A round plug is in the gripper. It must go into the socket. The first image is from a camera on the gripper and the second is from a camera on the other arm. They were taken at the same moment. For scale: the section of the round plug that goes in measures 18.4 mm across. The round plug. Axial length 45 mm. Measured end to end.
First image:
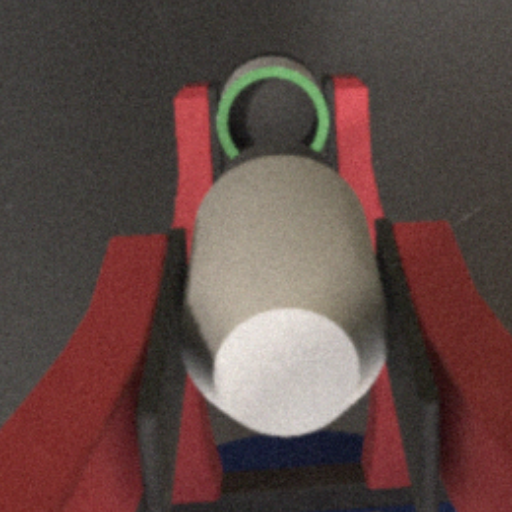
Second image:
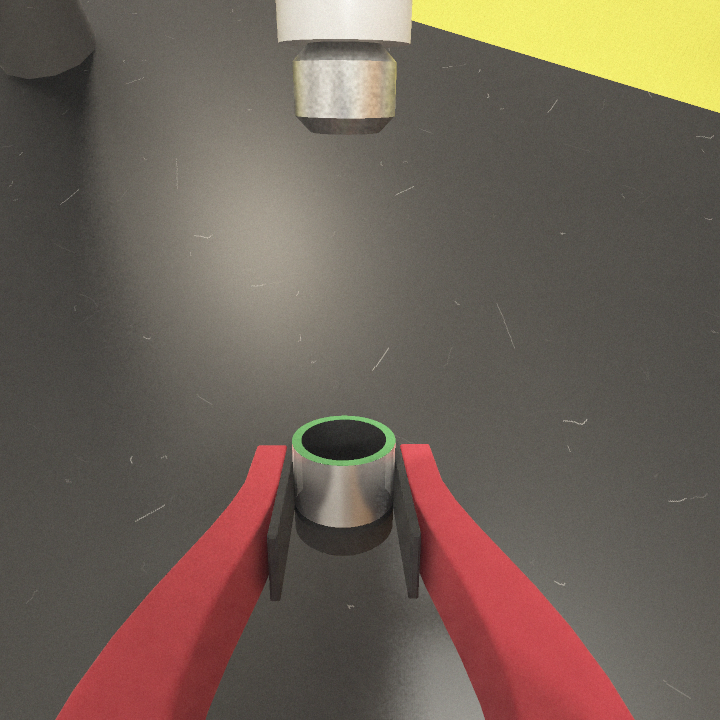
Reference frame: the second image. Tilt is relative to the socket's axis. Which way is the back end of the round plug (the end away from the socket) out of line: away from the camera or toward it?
Toward it

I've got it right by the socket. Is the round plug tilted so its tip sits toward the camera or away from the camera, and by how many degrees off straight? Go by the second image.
Tip away from the camera, 8°

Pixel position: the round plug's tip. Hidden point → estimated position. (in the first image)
(279, 192)

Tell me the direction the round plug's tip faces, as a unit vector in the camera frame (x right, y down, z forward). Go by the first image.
[-0.05, -0.28, 0.96]

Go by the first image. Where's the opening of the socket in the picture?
(272, 122)

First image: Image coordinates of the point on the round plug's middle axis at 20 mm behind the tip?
(281, 257)

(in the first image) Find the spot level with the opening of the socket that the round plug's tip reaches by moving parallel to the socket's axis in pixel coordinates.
(274, 108)

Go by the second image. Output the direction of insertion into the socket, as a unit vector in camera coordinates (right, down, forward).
[-0.01, 0.94, 0.34]

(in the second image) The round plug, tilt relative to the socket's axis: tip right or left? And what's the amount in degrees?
0°

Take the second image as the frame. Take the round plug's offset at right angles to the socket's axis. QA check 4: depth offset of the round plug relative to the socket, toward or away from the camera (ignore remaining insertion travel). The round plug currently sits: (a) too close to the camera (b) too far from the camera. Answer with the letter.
b

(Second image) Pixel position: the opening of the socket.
(343, 438)

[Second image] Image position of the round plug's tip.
(345, 131)

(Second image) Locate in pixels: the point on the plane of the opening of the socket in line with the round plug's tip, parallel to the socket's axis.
(345, 432)

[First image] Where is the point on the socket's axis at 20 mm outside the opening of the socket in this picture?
(273, 144)

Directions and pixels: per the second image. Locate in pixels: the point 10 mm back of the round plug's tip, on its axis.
(344, 70)

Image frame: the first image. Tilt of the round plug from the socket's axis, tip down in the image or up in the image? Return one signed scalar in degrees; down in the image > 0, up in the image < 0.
-8
